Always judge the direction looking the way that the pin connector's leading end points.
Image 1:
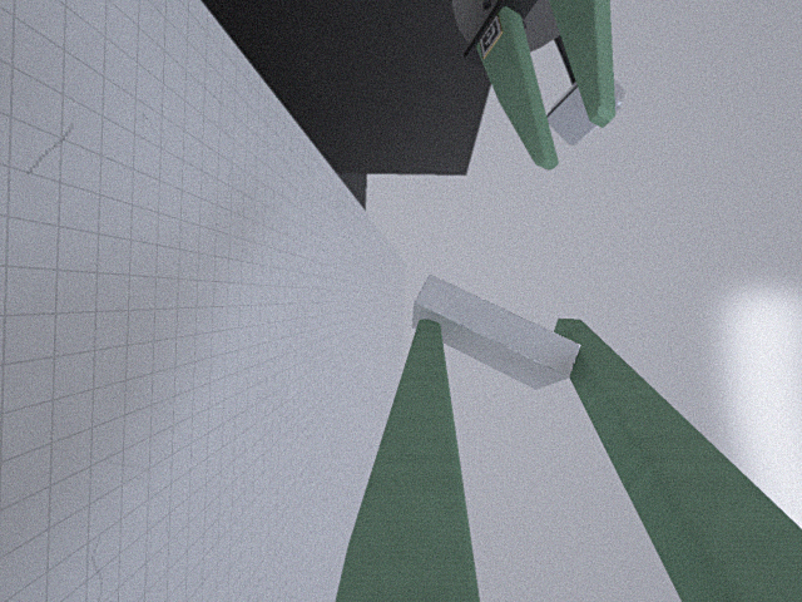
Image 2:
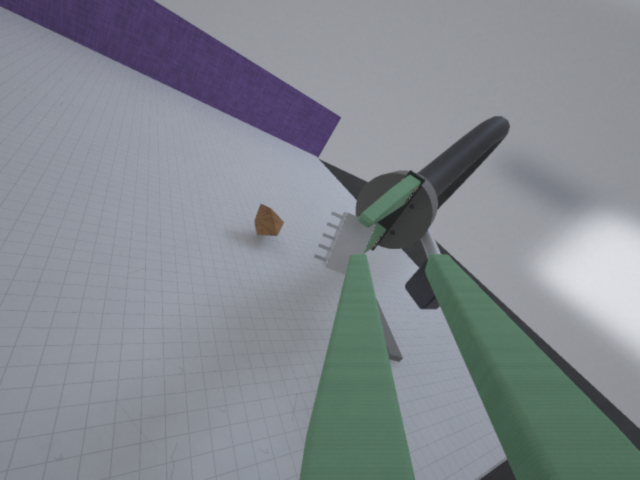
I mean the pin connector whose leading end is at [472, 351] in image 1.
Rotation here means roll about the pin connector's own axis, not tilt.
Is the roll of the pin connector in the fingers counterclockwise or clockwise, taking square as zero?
clockwise
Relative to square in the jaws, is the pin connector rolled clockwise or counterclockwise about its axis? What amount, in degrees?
clockwise, 28 degrees
